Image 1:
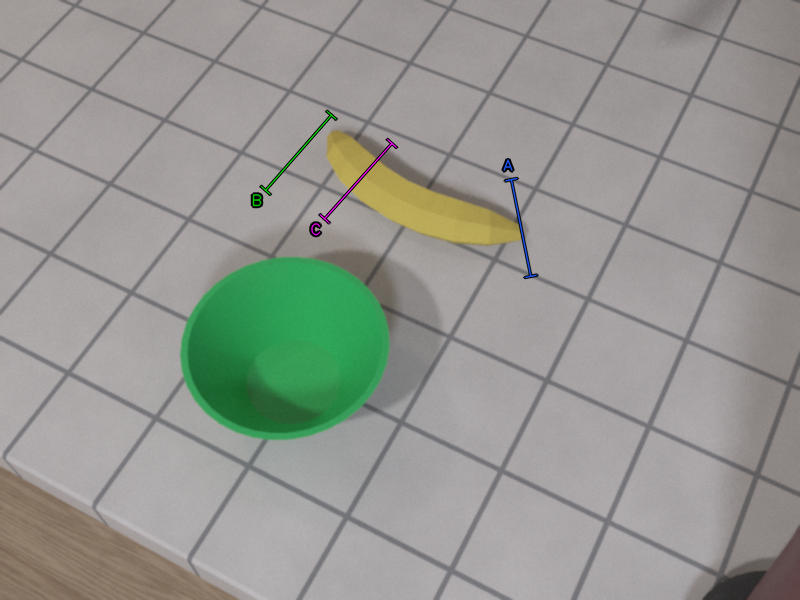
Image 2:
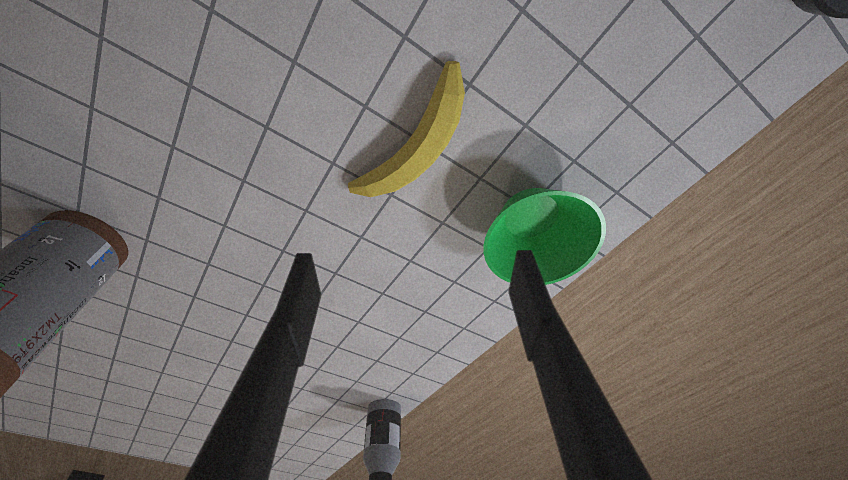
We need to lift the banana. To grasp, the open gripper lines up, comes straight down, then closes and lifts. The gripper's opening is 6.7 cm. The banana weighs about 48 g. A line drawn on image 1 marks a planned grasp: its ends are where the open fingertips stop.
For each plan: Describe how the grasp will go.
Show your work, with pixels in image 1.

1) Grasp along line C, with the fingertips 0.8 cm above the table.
Open fingertips: (324, 218) and (391, 143)
Way in: clear.
The fingers overlap it by 1.6 cm from their tips.
Width at the pads: 3.1 cm
Once gripped, the pads press on it head-on.
Weight: about 48 g
Center of mass: (406, 196), 3.2 cm horizontally from the middle of where it's gripped
The pads can hold that.
Answer: It's held firmly, and lifts cleanly.
